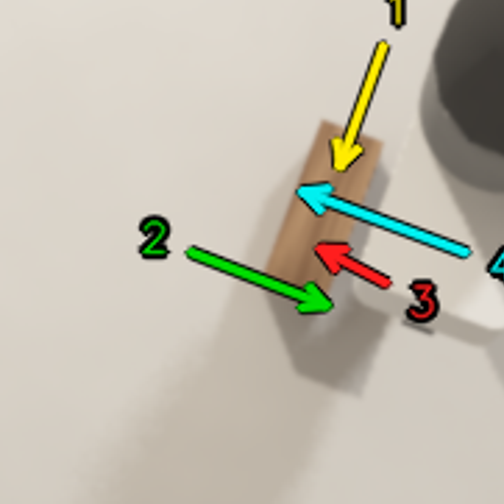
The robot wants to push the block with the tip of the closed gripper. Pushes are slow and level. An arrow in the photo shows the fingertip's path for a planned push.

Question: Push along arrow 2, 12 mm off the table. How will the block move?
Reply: It slides, and turns counterclockwise by about 40° (seen from above).
